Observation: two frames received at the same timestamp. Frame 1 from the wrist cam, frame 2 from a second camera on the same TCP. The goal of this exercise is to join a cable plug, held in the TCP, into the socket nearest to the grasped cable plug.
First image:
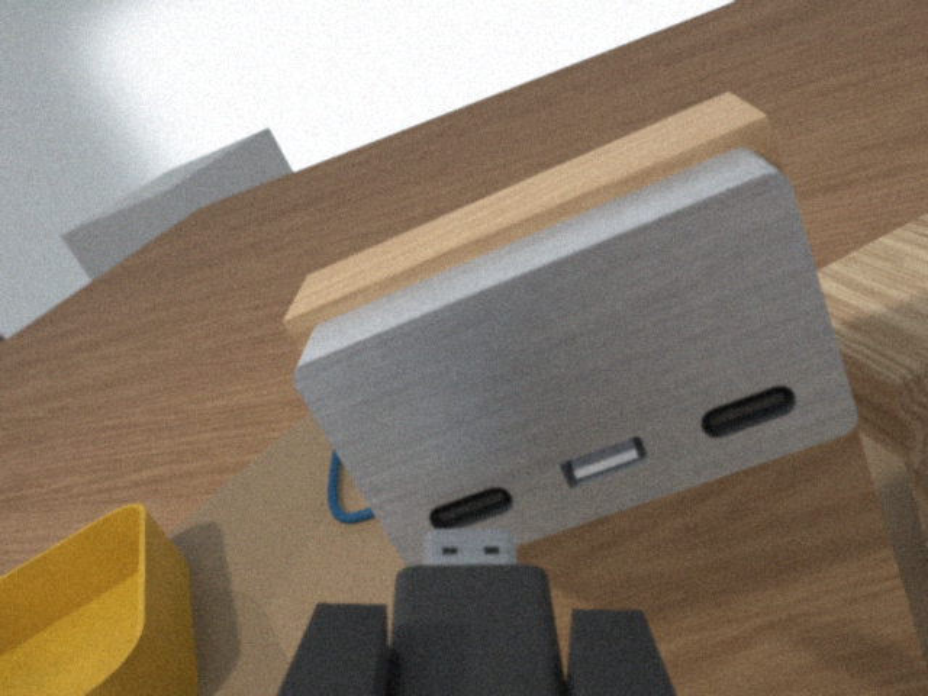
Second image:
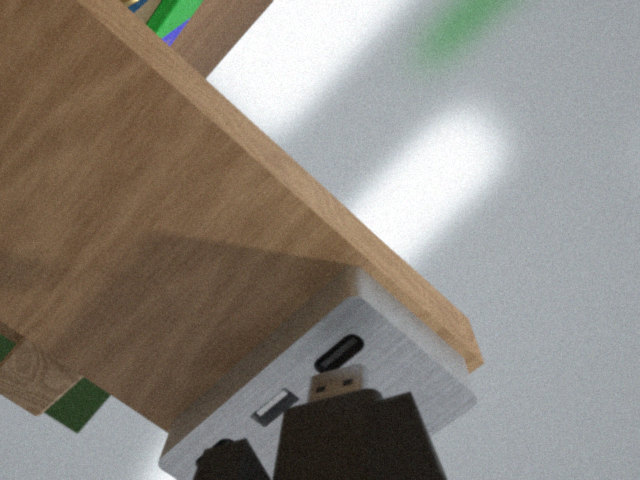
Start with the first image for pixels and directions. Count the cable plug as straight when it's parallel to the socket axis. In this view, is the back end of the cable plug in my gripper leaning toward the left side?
No
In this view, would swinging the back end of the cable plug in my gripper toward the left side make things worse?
No
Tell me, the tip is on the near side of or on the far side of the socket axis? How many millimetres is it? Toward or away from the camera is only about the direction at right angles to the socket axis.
near side, 0.1 mm
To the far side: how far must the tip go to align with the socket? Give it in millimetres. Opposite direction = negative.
+0.1
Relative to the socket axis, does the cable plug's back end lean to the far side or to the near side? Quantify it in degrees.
near side, 1°
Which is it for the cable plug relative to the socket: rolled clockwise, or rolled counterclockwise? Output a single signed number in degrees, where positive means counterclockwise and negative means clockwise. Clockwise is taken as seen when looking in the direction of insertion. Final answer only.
-25
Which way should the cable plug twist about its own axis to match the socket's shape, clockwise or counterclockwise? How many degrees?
counterclockwise, 25°
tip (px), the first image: (469, 541)
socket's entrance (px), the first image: (470, 510)
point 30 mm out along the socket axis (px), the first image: (466, 667)
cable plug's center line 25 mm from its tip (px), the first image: (475, 679)
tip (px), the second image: (339, 377)
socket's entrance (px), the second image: (338, 355)
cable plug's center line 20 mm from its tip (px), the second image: (335, 454)
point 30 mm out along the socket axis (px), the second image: (338, 462)
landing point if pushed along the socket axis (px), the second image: (339, 355)
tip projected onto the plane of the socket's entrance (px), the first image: (470, 509)
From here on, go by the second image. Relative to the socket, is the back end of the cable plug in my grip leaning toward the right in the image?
No
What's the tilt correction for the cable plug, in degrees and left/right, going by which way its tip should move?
2° left
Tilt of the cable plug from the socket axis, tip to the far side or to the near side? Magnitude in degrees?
near side, 2°
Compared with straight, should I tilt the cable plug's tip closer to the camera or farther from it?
Farther from the camera.
